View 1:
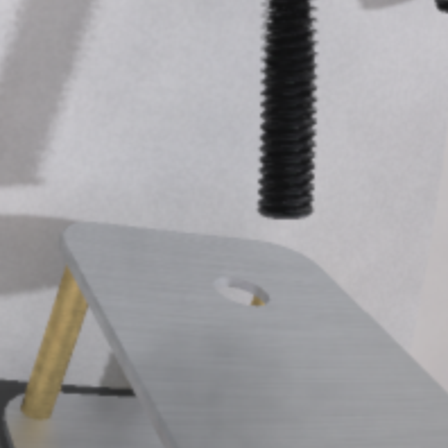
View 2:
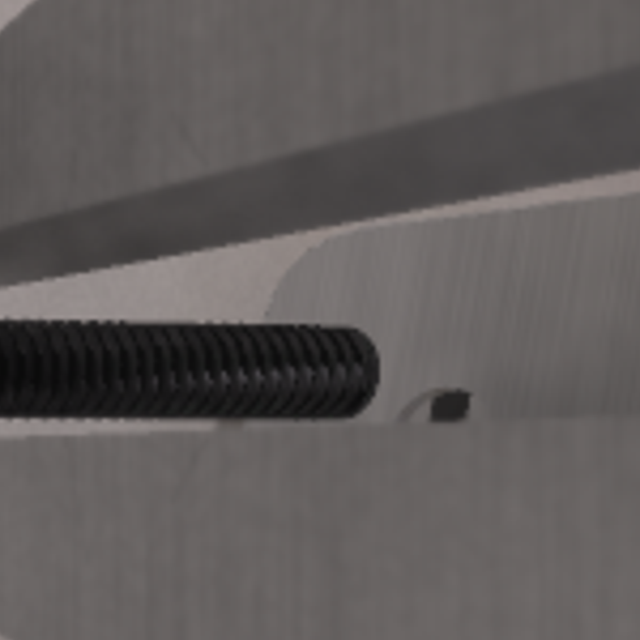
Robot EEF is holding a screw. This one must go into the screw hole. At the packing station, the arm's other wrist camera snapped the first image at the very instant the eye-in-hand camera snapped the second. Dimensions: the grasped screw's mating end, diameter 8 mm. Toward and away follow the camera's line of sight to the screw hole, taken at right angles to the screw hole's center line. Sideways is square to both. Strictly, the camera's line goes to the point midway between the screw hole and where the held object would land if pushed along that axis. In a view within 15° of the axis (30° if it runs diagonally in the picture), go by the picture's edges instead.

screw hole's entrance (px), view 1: [242, 291]
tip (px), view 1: [285, 212]
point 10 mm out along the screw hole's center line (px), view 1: [265, 227]
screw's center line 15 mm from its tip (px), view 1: [288, 103]
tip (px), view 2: [343, 373]
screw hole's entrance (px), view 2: [438, 434]
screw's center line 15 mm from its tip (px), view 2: [181, 371]
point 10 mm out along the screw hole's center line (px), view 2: [359, 407]
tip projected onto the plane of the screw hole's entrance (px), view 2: [441, 407]
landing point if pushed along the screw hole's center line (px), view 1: [255, 291]
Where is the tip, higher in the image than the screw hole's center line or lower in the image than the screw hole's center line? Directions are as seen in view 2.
higher
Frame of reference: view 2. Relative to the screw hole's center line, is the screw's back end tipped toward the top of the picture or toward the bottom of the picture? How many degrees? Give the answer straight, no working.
15 degrees down
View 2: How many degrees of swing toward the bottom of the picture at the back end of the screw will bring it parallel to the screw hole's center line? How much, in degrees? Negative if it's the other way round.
-15
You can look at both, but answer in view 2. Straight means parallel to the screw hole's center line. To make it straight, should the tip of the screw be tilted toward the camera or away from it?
The tip should be tilted 7° away from the camera.
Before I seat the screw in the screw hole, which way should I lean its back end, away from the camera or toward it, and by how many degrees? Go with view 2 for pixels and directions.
Toward the camera, by 7 degrees.
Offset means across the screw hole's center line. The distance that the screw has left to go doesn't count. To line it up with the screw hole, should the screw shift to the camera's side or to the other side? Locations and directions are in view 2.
the camera's side
